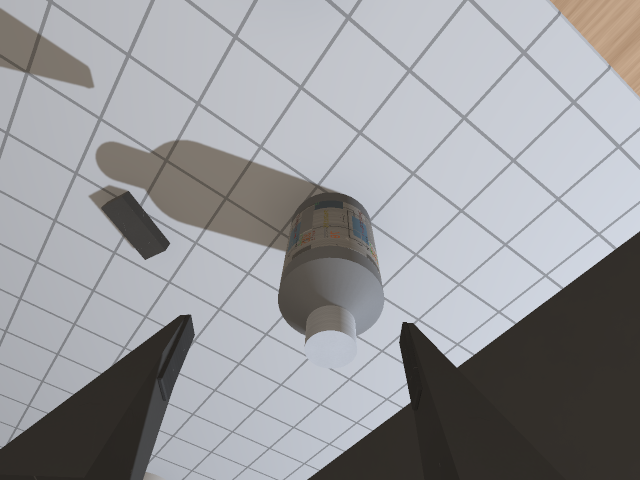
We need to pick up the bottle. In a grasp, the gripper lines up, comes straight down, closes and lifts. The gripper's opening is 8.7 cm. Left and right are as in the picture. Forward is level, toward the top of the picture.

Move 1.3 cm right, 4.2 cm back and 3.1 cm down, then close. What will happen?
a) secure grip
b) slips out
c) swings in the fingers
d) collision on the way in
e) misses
a

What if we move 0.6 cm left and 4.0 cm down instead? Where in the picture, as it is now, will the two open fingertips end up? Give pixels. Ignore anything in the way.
(205, 270) and (377, 276)
